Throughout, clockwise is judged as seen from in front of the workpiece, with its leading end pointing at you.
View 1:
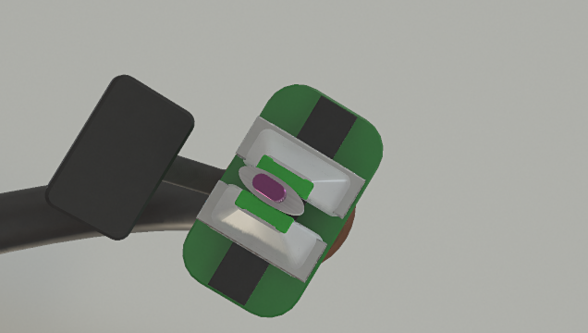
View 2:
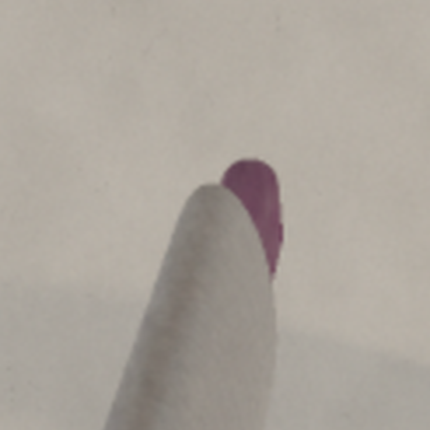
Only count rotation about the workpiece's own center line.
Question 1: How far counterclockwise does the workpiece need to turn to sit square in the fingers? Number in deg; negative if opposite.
2.6
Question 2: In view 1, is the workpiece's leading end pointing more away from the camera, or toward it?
Toward
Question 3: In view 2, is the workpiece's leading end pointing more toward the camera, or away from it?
Away
